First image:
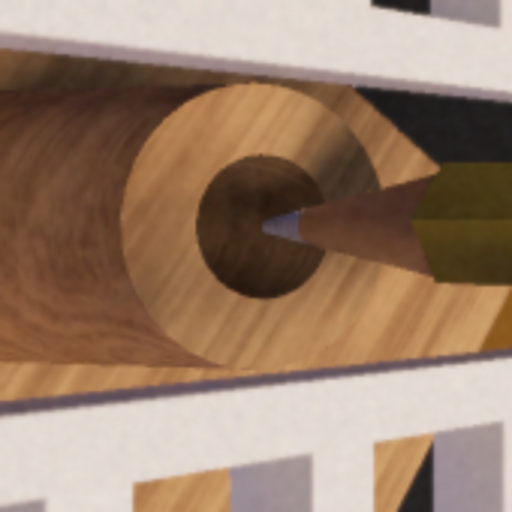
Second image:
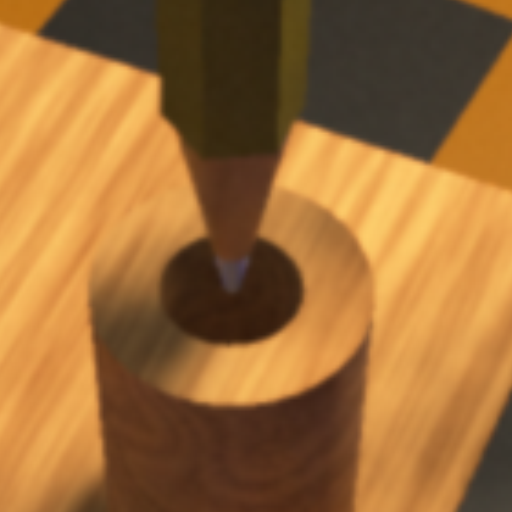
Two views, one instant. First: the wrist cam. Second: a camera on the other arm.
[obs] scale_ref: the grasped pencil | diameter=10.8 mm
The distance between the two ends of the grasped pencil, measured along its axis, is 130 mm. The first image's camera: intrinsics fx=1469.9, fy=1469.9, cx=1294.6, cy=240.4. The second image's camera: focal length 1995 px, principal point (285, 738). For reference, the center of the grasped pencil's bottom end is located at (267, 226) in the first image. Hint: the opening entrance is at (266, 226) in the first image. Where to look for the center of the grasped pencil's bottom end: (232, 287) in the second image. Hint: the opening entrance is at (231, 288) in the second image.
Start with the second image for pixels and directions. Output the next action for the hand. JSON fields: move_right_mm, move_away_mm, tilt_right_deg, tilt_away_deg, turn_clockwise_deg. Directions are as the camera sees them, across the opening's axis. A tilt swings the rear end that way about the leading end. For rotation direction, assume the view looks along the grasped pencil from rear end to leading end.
{"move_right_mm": 0.0, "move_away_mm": 0.0, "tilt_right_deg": 0, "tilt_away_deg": 0, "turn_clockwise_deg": 0}
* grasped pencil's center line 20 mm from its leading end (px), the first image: (468, 225)
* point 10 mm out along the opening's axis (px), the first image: (364, 226)
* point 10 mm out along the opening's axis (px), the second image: (231, 203)
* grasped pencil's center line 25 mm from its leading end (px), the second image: (233, 55)
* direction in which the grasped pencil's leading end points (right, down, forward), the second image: [-0.03, 0.46, 0.89]
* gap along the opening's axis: 0 mm
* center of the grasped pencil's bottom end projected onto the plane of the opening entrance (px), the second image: (232, 288)
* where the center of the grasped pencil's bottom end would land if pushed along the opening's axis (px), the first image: (266, 226)

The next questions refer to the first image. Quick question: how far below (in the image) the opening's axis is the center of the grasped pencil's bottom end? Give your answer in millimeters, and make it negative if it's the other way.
0
